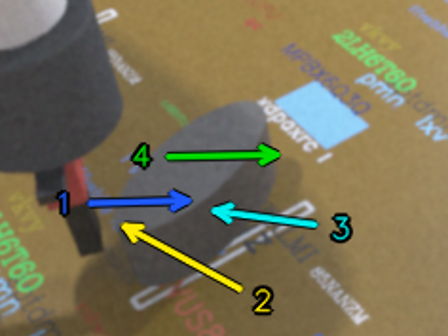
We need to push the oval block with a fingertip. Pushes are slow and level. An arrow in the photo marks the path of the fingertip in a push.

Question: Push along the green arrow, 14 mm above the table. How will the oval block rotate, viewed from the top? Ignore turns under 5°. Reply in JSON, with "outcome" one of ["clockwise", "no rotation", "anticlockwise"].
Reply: {"outcome": "clockwise"}
